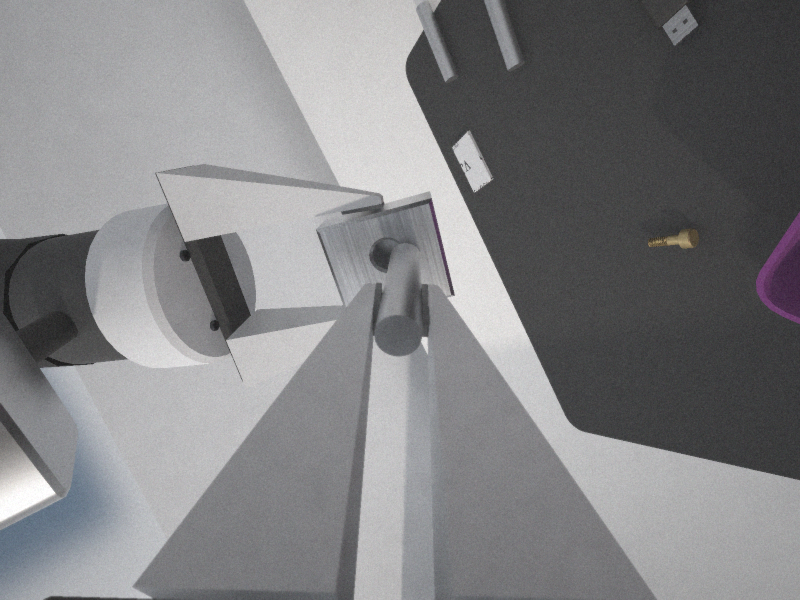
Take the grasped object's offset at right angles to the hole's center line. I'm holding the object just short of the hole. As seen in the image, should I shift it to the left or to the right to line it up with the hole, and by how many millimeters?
To the left, 7.2 mm

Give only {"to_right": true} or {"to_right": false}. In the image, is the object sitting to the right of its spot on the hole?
{"to_right": true}
